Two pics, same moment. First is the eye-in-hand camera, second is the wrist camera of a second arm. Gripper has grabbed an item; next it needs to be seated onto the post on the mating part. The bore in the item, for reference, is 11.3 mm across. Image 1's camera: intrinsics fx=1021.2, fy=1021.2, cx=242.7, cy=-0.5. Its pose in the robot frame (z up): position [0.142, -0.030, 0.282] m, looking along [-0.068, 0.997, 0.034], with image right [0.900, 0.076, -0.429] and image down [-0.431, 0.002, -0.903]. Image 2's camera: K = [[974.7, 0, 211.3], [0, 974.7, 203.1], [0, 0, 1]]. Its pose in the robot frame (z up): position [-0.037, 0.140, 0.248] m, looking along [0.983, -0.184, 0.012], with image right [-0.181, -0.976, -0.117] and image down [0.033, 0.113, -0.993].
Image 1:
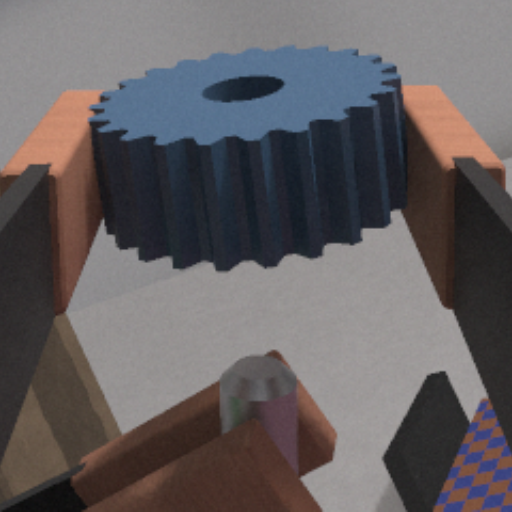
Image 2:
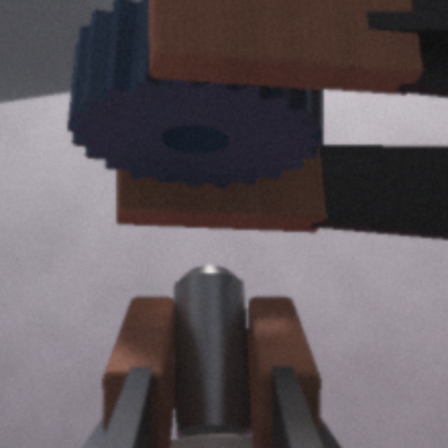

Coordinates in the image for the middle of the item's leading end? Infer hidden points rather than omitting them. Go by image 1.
(257, 198)

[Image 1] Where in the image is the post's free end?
(258, 367)

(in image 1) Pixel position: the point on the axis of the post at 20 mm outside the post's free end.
(256, 231)

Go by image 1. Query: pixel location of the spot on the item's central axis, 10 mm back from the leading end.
(248, 130)

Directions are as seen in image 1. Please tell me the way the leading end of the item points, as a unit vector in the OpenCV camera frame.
[0.13, 0.97, 0.20]

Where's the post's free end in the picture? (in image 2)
(208, 274)

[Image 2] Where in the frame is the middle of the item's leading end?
(195, 139)

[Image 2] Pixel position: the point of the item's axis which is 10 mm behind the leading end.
(198, 86)

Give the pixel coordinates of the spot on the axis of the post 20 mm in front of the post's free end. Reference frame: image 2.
(204, 162)

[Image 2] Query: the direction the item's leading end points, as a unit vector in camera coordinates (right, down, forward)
[-0.04, 0.93, -0.36]

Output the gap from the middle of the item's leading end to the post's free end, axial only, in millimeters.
24

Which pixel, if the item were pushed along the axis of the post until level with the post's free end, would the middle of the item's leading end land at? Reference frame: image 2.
(199, 274)

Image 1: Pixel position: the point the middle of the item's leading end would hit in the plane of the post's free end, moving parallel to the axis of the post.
(260, 362)

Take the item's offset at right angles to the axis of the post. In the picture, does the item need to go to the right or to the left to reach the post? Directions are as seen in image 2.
It needs to go to the right.

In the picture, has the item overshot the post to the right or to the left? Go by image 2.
It has overshot to the left.

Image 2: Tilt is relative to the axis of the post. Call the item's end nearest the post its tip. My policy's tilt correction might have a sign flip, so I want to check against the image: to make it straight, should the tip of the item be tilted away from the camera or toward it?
The tip should be tilted toward the camera.

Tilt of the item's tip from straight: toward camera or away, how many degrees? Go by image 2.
Away, 6°

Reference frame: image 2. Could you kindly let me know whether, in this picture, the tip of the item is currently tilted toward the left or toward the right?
The tip is tilted toward the left.

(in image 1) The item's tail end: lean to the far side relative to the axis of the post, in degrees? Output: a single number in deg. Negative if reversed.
-3

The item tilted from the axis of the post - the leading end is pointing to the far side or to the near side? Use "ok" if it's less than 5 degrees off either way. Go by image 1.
ok
